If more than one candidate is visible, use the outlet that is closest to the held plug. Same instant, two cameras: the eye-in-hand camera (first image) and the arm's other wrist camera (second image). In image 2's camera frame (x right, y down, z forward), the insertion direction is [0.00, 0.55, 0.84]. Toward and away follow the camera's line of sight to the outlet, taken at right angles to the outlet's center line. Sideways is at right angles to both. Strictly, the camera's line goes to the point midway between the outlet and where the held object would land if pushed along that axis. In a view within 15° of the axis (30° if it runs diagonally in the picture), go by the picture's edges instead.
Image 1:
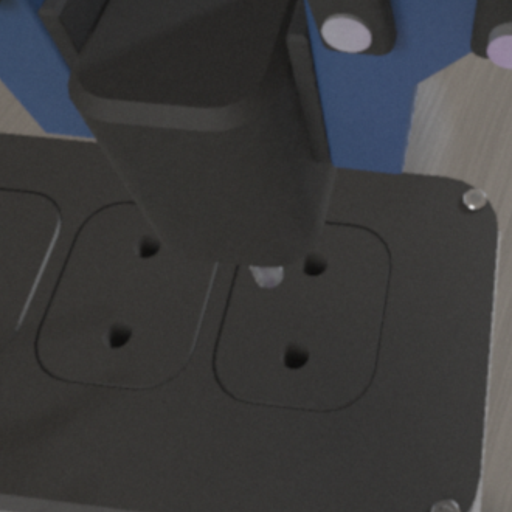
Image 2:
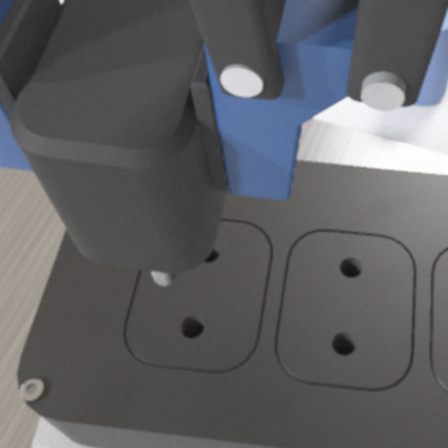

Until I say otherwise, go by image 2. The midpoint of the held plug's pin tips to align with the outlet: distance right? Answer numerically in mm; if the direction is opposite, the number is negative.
1.0
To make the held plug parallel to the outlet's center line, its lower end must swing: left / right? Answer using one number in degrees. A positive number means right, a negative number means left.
1
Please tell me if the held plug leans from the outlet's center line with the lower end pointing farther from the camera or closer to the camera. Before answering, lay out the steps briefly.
Lower end at [177, 231]
50 mm back along its center line: [127, 55]
If it were straight, that would be at [117, 48]
The difference has a component of 9.0 px closer to the camera
At about 5.37 px/mm, that's 9.0 / 5.37 = 1.7 mm
Its upper end leans asin(1.7 / 50) = 2° that way, so its lower end points farther from the camera
Answer: farther
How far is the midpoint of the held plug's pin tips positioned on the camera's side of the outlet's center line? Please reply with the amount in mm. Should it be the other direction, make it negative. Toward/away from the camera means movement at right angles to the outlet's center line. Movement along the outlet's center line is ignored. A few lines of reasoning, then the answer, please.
Image 2: lower end at [177, 231], outlet at [200, 288]
Image 1: lower end at [284, 224], outlet at [305, 308]
Let g be the gap along the axis, d the offset away from image 2's camera, and s the offset to the right in image 2
s ≈ -1.0 mm
In image 2 it looks 11.9 mm out along the axis: 0.44 g + 0.9 d + 0.01 s = 11.9
In image 1 it looks 13.9 mm out along the axis: 0.4 g - 0.92 d = 13.9
Solving: g = 30.7 mm, d = -1.8 mm
Answer: 1.8
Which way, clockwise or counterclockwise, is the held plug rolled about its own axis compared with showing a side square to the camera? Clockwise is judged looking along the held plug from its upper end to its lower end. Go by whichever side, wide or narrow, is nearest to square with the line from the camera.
clockwise
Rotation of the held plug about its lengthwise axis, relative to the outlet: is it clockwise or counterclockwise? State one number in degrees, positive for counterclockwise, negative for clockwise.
-1
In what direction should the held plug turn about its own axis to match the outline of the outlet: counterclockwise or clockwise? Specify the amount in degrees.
counterclockwise, 1°
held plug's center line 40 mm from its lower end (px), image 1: [226, 63]
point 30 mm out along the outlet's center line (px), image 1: [281, 237]
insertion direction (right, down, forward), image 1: [0.00, 0.55, 0.84]
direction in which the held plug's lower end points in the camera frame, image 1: [0.03, 0.57, 0.82]
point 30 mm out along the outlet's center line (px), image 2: [180, 225]
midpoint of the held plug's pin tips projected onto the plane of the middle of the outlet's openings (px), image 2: [198, 296]
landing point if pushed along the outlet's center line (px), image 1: [307, 298]
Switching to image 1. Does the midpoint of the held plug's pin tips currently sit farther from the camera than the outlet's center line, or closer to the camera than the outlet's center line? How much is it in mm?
farther, 1.7 mm
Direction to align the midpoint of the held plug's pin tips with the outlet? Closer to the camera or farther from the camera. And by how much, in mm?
closer, 1.7 mm
